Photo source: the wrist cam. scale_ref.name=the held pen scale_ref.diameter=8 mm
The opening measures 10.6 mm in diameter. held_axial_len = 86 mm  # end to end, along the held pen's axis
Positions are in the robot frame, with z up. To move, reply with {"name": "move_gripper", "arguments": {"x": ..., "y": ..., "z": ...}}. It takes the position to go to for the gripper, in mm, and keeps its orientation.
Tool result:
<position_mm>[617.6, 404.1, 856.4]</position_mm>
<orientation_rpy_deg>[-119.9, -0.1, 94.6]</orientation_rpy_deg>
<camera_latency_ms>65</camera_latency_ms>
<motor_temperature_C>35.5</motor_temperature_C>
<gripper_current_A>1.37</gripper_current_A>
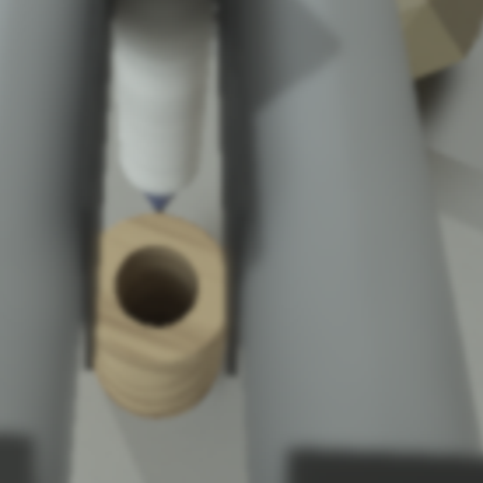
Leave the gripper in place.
{"name": "move_gripper", "arguments": {"x": 617.6, "y": 404.1, "z": 856.4}}
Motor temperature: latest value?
35.5 C
